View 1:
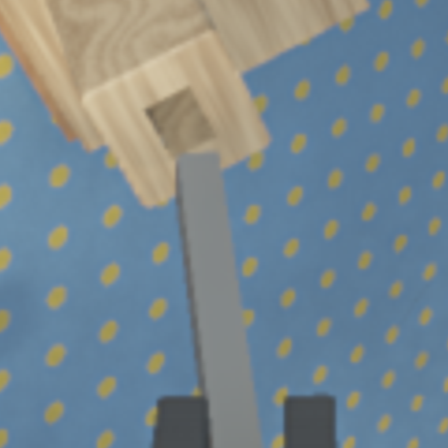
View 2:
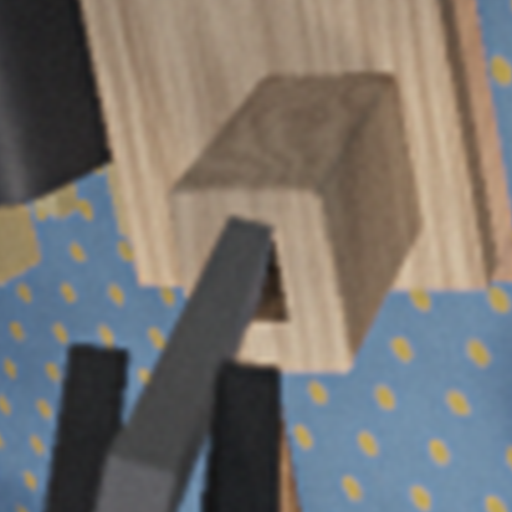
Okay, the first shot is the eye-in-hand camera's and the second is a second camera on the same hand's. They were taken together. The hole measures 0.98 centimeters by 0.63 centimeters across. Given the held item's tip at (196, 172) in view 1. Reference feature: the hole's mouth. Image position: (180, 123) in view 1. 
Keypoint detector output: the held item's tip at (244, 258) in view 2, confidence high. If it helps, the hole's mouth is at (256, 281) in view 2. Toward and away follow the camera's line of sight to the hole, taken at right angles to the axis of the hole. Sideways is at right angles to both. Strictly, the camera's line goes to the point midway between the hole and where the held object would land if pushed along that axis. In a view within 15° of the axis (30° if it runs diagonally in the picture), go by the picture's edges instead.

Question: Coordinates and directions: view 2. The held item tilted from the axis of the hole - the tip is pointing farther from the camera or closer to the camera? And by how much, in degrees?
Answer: farther, 17 deg
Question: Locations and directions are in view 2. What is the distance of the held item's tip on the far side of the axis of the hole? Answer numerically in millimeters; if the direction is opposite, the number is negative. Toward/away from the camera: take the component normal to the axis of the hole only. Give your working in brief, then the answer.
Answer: View 2: tip at (244, 258), hole at (256, 281)
View 1: tip at (196, 172), hole at (180, 123)
Let g be the gap along the axis, d the offset away from view 2's camera, and s the offset to the right in view 2
s ≈ -2.5 mm
In view 2 it looks -1.2 mm out along the axis: 0.59 g + 0.81 d + 0.01 s = -1.2
In view 1 it looks 6.3 mm out along the axis: 0.68 g - 0.59 d - 0.44 s = 6.3
Solving: g = 3.9 mm, d = -4.3 mm
Answer: -4.3
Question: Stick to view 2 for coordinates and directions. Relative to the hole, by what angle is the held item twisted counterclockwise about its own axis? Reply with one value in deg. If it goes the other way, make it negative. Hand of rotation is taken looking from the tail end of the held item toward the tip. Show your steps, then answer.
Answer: Across its tip, its midline runs from (220, 252) to (267, 264)
Matched to the hole, that would run from (220, 260) to (267, 256)
So it's rolled about 20° clockwise
Answer: -20
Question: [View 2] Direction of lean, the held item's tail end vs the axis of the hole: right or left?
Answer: right
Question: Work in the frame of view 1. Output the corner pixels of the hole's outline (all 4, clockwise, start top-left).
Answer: (143, 109), (189, 85), (216, 136), (171, 160)
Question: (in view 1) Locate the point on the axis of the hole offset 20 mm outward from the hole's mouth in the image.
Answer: (229, 234)
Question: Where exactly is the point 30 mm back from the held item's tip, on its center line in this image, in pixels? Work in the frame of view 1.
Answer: (227, 405)
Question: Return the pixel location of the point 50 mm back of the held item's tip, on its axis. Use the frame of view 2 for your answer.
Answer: (157, 456)
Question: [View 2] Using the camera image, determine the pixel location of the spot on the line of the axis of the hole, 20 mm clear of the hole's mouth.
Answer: (188, 384)
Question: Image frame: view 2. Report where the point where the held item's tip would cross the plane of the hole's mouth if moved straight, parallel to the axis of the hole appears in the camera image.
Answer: (256, 240)
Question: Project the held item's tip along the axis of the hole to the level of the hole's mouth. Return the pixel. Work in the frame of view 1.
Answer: (187, 152)
